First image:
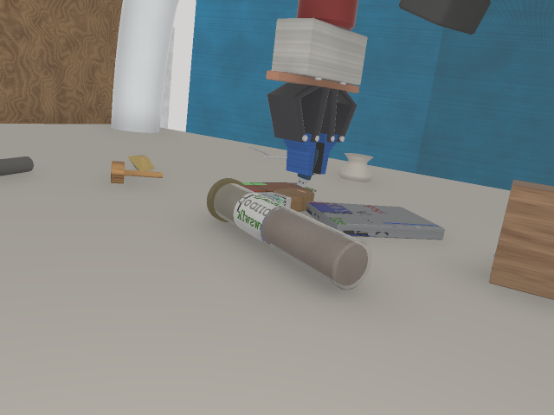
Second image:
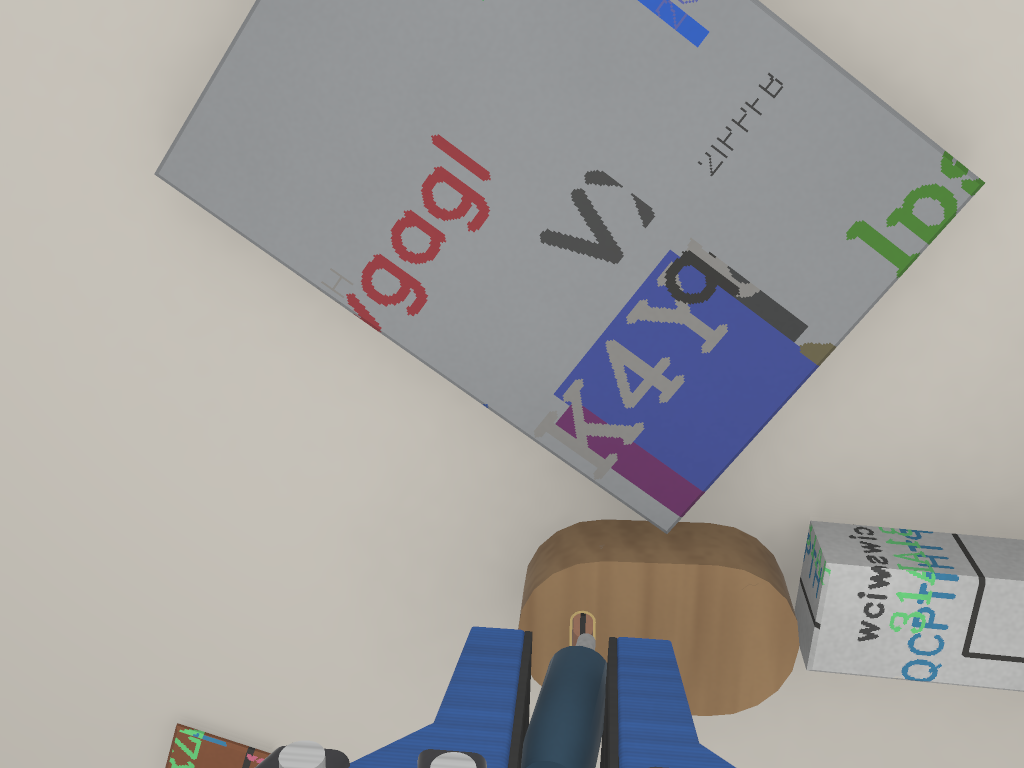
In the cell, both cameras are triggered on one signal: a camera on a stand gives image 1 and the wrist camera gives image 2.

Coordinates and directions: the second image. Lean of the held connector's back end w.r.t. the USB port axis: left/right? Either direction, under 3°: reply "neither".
Left
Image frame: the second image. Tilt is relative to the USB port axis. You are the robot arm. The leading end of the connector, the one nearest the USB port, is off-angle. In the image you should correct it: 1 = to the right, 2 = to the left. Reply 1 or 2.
2
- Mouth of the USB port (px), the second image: (582, 639)
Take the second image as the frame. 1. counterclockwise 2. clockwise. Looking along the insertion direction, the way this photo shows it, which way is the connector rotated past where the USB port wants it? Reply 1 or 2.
2
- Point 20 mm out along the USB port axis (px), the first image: (304, 167)
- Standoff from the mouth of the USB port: 4.1 mm
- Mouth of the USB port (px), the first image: (301, 191)
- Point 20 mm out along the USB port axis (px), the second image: (578, 731)
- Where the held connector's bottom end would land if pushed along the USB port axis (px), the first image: (300, 191)
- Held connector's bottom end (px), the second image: (585, 660)
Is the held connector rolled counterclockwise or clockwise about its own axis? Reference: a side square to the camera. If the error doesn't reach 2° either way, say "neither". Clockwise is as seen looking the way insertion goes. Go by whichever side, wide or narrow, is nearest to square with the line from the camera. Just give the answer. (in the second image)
Counterclockwise
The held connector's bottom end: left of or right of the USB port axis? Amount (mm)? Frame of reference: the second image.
0.5 mm right
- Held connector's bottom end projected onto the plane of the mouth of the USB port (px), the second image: (585, 643)
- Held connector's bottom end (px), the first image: (301, 186)
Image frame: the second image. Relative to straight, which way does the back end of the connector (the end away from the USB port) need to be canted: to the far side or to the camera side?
Far side
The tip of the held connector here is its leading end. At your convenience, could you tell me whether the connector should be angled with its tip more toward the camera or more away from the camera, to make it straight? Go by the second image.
Toward
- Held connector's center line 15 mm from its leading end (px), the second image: (570, 716)
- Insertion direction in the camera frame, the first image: [-0.12, 0.97, 0.23]
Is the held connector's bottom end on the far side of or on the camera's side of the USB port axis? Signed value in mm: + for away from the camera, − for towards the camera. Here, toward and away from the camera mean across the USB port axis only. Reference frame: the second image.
0.6
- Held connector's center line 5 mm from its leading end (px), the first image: (302, 180)
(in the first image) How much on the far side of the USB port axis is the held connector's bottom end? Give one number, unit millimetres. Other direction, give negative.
-0.1
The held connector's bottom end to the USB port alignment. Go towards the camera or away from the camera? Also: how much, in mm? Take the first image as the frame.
0.1 mm away
